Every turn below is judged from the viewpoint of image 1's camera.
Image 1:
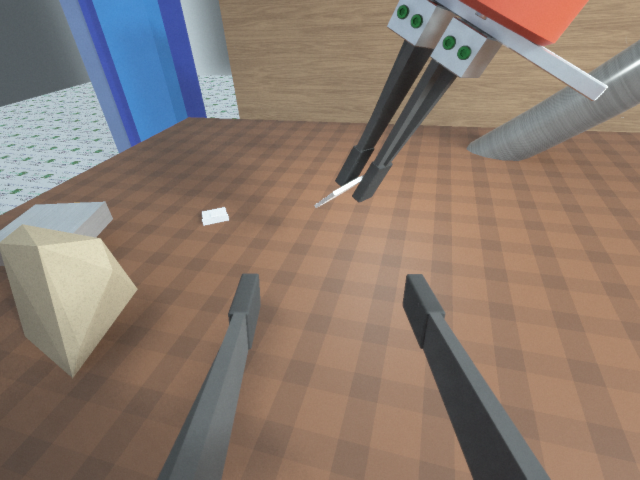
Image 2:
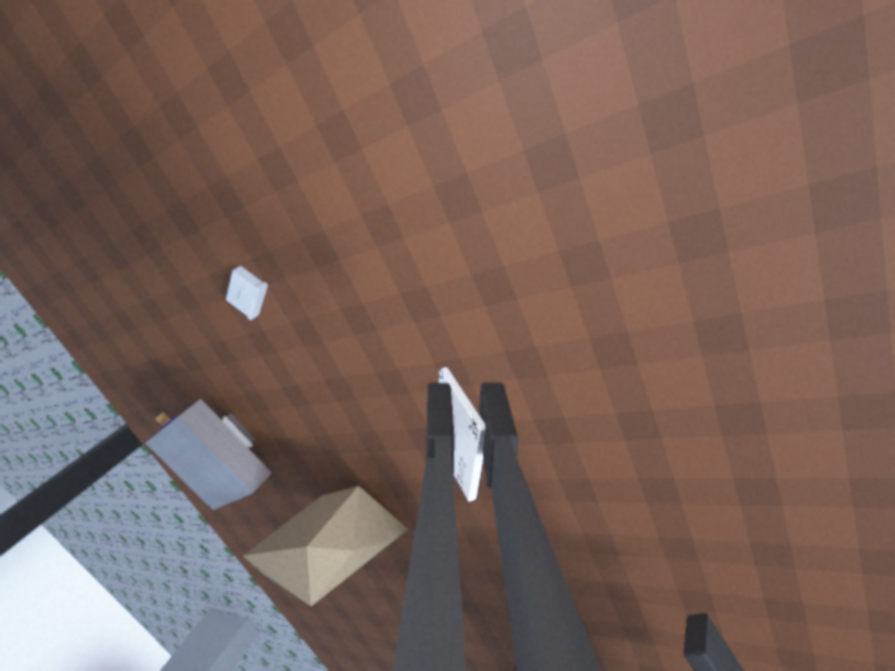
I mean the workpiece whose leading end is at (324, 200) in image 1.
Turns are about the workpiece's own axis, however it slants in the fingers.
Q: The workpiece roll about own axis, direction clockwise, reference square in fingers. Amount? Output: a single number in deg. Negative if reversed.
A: 24.1
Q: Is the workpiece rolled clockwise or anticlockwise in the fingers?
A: clockwise
